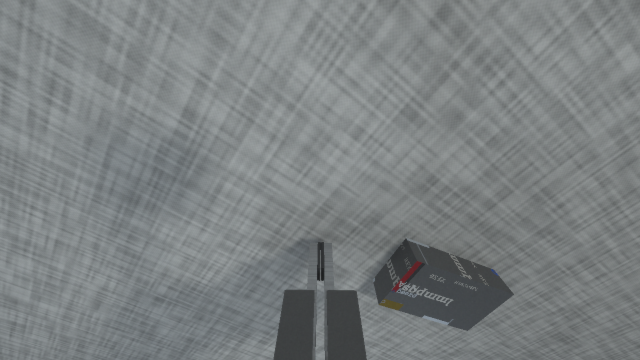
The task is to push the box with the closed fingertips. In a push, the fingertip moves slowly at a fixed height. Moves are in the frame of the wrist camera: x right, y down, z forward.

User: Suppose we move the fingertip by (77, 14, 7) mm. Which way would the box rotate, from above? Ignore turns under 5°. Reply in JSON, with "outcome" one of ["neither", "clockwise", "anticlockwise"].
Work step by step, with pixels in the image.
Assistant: The push goes from (320, 248) to (433, 266).
In the image, it goes mostly right.
The center of mass is at (438, 286).
The push's line passes above the center of mass.
Pushing right, above the center of mass, turns it clockwise.
Answer: {"outcome": "clockwise"}

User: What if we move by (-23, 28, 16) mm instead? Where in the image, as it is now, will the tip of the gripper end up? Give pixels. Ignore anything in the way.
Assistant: (288, 280)

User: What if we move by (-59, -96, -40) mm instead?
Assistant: (198, 74)

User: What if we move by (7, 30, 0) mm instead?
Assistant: (331, 294)
